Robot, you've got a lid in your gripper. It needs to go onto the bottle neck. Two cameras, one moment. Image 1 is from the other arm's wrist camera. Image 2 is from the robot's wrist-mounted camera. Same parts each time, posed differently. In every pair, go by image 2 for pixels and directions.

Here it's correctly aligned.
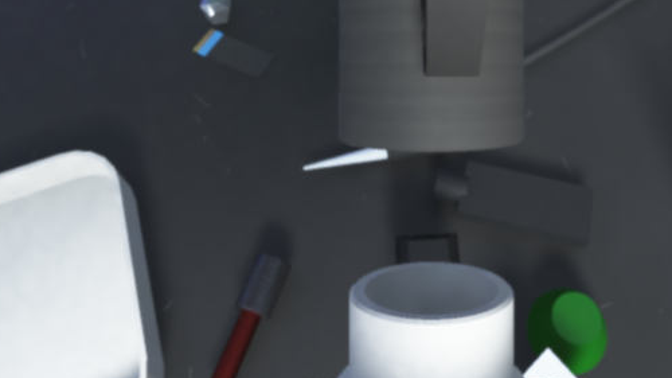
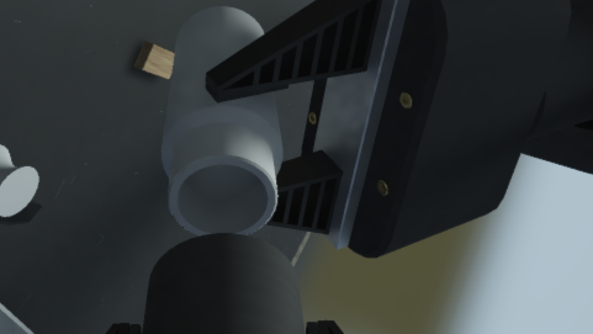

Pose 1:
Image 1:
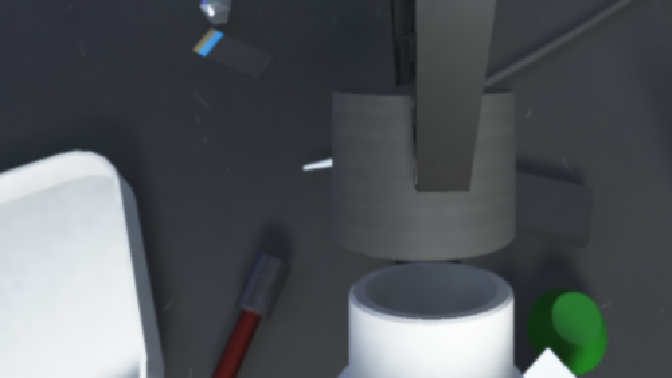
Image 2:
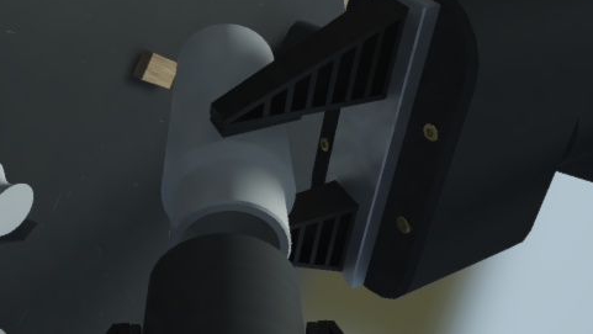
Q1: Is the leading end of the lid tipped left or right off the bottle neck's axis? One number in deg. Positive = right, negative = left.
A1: 0
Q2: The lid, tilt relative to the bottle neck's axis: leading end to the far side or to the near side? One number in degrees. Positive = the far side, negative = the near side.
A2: 0
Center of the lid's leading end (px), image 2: x=223, y=287
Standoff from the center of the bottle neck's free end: 9.5 mm

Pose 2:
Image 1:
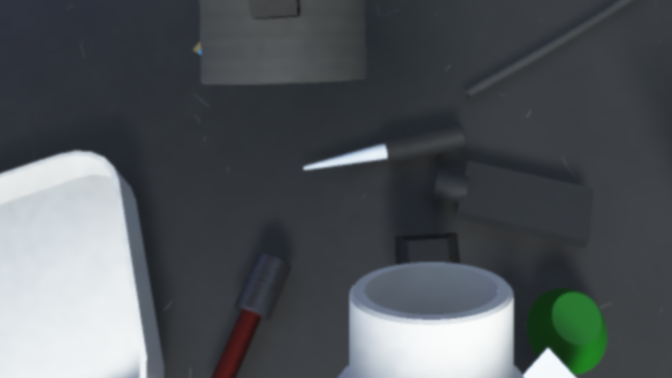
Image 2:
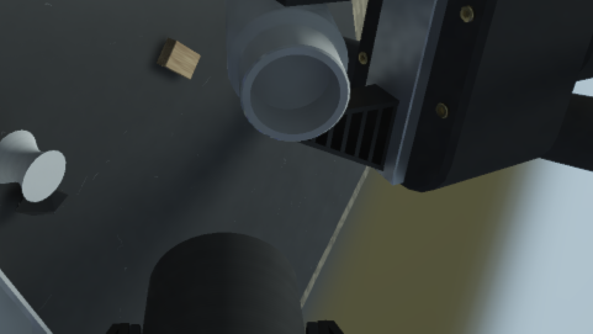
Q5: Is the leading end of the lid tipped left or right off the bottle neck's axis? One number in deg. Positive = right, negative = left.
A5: 0
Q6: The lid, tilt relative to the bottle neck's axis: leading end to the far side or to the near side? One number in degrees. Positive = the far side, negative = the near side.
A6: -1
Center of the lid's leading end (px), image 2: x=223, y=289
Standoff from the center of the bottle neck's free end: 36.6 mm

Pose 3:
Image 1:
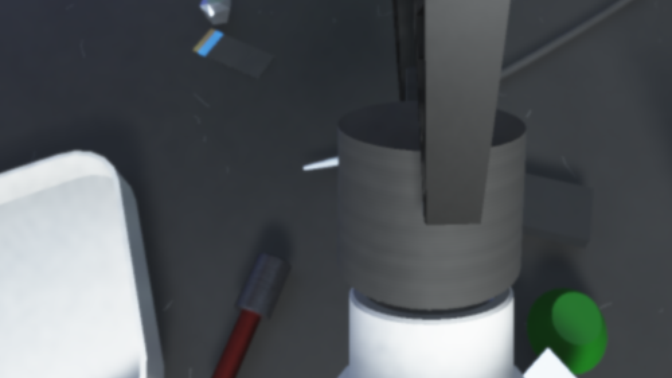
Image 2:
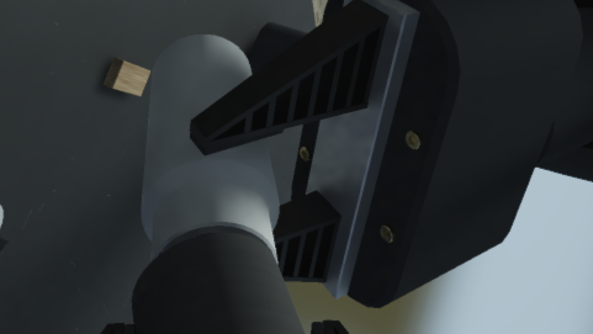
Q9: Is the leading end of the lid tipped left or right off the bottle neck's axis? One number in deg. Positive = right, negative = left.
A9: -9
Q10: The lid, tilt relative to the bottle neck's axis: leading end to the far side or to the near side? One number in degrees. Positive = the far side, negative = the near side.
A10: 0
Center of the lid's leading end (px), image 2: x=206, y=289
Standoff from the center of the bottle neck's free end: 4.3 mm
